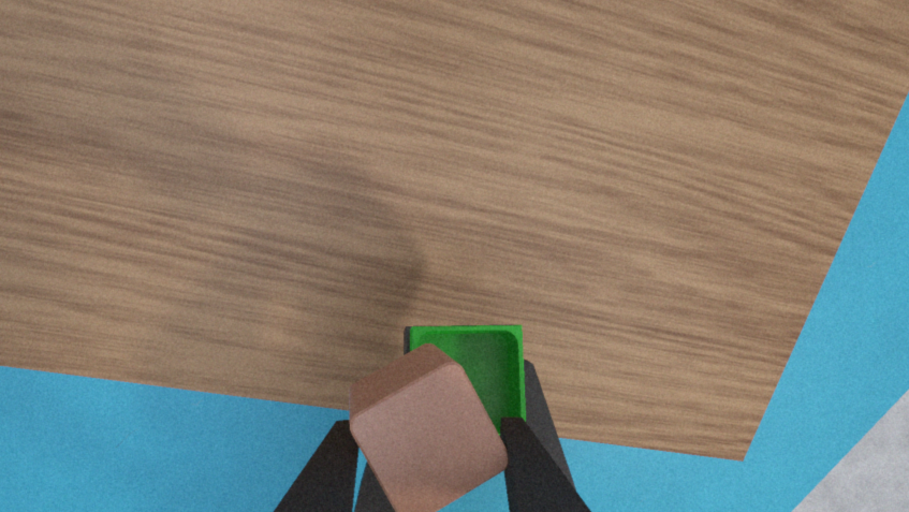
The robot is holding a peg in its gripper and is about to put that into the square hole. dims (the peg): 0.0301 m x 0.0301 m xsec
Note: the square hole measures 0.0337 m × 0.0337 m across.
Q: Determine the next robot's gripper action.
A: Tilt the peg's rear end 4° left and 9° up in the image, pivoting on its leading end. Roll it 28° clockwise, as seen from its rear end. Shift the peg 19.0 mm right and 7.1 mm up in the image. Then guide it straight in.
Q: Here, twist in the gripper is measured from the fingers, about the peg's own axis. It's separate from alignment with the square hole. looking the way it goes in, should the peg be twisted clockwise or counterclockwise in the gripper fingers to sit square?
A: clockwise
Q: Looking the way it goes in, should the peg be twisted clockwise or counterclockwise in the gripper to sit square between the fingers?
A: It should be twisted clockwise in the gripper.
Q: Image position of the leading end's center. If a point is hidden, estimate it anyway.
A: (412, 406)
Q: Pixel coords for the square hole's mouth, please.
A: (469, 381)
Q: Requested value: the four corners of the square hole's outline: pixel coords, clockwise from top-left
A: (416, 331), (517, 329), (521, 433), (418, 436)
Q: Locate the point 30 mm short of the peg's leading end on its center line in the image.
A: (425, 432)
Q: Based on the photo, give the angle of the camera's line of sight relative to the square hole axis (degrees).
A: 8°
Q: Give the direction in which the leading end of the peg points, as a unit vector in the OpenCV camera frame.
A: [-0.15, -0.01, 0.99]
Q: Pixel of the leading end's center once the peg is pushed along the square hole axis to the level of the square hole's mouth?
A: (410, 404)
